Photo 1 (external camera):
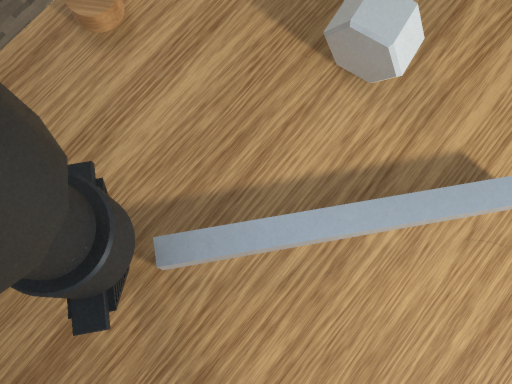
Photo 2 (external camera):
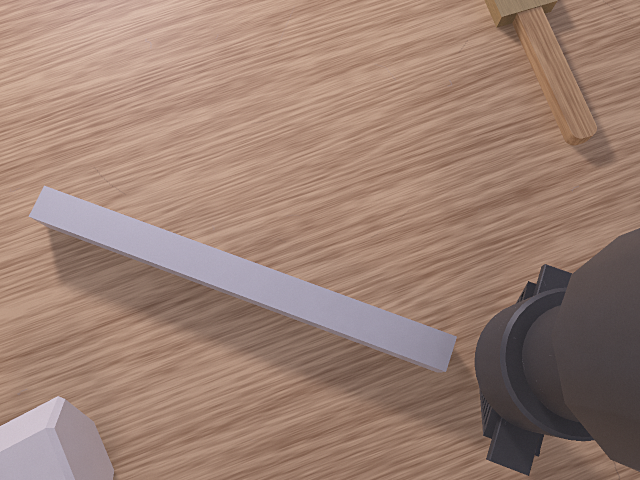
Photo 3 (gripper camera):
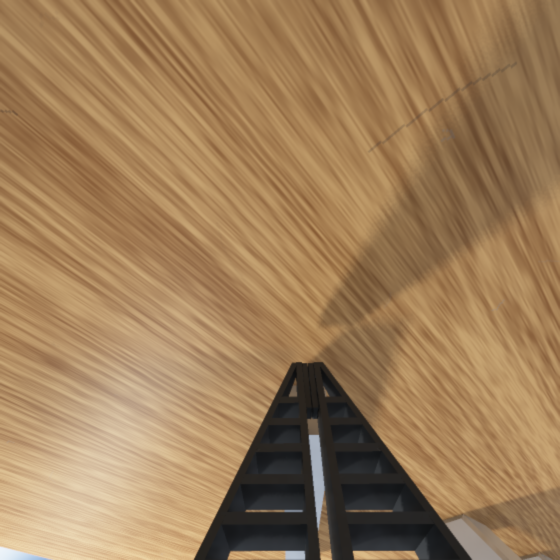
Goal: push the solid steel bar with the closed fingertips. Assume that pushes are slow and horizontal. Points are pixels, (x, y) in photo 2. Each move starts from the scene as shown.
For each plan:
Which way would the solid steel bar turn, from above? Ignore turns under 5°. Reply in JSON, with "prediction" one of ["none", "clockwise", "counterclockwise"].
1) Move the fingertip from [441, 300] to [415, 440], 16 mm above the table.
{"prediction": "clockwise"}
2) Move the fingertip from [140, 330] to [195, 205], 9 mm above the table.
{"prediction": "clockwise"}
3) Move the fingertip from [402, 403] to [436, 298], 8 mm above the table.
{"prediction": "counterclockwise"}
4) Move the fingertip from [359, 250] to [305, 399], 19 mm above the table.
{"prediction": "clockwise"}
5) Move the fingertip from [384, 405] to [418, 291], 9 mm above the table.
{"prediction": "counterclockwise"}
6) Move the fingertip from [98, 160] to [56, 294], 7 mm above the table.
{"prediction": "counterclockwise"}
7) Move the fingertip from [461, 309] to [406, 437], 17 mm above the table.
{"prediction": "clockwise"}
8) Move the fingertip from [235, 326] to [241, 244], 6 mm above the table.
{"prediction": "none"}
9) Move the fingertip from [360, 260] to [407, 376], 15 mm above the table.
{"prediction": "clockwise"}
